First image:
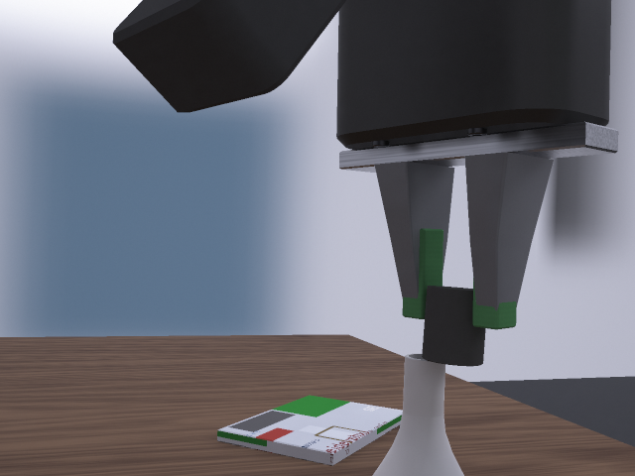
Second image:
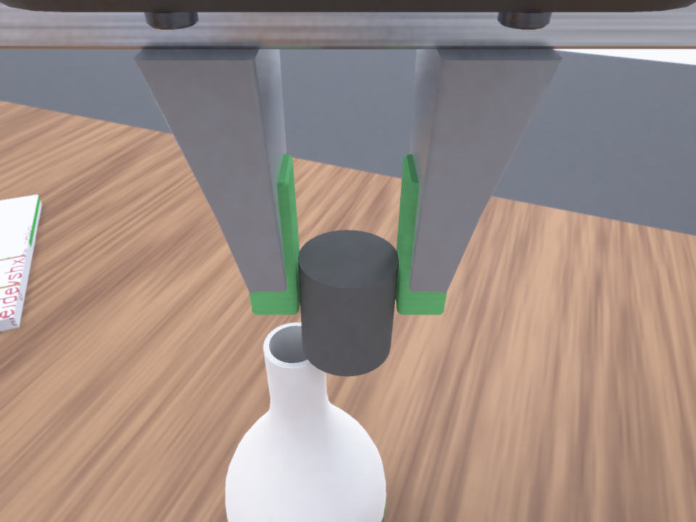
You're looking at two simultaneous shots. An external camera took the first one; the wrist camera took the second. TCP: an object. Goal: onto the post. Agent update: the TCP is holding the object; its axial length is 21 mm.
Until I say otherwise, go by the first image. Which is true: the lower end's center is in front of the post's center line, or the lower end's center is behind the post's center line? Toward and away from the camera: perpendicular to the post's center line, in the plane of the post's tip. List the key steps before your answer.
The first image: lower end at (452, 360), post at (425, 356)
The second image: lower end at (346, 343), post at (294, 343)
Let g be the gap along the axis, d the offset away from the first image's camera, and s the offset to the right in the first image
s ≈ 7.8 mm
In the first image it looks -0.6 mm out along the axis: 0.99 g + 0.16 d = -0.6
In the second image it looks -1.0 mm out along the axis: 0.68 g + 0.63 d + 0.37 s = -1.0
Solving: g = 0.5 mm, d = -6.7 mm
Final answer: in front
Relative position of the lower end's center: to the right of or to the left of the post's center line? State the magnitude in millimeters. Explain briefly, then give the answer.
Lower end at (452, 360), post at (425, 356)
Gap along the axis ≈ 0.5 mm
Pushed straight on, it lands at (452, 362)
Its miss has a component of 27.1 px to the right
Scale that way ≈ 3.45 px/mm
Offset = 27.1 / 3.45 = 7.9 mm
Final answer: right, 7.9 mm
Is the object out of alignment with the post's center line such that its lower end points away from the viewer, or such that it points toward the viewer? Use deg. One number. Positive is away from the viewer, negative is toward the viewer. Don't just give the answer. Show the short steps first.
If it were straight, the object would be seen about 81° from end-on
It's seen about 82° from end-on
Its rear end leans 82 - 81 = 1° away from the viewer, so its lower end points toward the viewer
Final answer: -1
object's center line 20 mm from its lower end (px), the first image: (457, 291)
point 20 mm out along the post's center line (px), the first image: (427, 290)
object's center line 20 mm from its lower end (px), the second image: (348, 261)
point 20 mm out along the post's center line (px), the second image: (287, 264)
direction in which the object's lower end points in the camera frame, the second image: [-0.02, 0.81, 0.58]
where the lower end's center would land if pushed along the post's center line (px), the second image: (346, 345)
